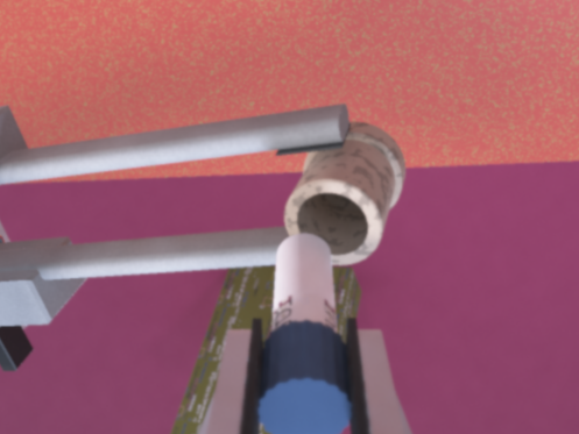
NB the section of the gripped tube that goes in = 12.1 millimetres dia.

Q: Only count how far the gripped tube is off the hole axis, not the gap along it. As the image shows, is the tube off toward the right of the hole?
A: No
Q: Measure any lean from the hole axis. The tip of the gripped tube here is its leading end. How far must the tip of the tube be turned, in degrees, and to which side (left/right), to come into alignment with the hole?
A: 14 degrees, right
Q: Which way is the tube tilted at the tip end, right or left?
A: Left
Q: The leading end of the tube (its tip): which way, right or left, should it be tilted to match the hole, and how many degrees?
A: Right, 14°
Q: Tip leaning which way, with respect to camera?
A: Away from the camera.
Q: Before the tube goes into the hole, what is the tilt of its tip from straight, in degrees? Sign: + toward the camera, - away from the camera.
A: -6°
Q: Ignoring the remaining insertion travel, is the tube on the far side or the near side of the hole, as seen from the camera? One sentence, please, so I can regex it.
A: It is on the far side.
